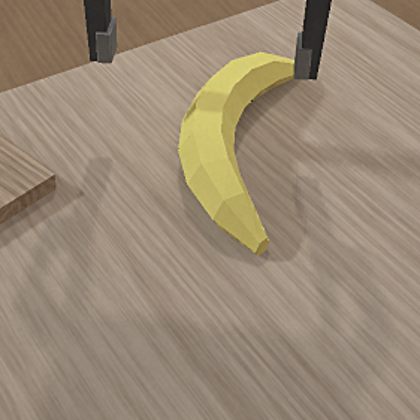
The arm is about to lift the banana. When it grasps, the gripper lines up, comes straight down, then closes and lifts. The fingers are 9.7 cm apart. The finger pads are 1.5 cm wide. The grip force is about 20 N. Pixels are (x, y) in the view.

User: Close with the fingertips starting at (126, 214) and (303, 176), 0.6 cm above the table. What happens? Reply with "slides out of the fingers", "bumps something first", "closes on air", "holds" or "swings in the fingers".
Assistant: holds
